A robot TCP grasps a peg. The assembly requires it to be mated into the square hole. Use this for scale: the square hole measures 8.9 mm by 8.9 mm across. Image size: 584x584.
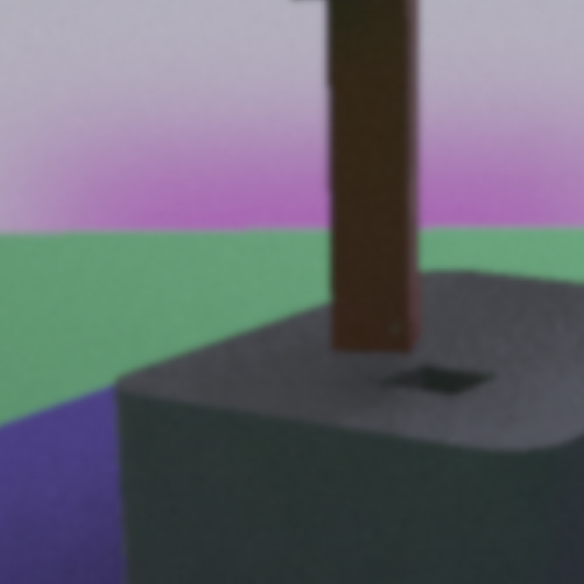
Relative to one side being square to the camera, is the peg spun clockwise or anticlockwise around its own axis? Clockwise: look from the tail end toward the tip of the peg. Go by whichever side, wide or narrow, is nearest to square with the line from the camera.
Clockwise
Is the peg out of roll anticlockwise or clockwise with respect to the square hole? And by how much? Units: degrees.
Anticlockwise, 24 degrees
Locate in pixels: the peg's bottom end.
[376, 343]
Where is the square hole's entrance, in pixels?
[439, 379]
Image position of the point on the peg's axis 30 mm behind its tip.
[373, 35]
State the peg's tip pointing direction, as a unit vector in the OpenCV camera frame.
[0.00, 0.96, 0.29]
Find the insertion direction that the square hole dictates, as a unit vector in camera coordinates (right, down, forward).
[0.01, 0.96, 0.29]
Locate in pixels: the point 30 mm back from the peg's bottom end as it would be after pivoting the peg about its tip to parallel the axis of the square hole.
[369, 35]
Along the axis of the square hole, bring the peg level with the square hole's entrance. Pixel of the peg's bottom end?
[377, 379]
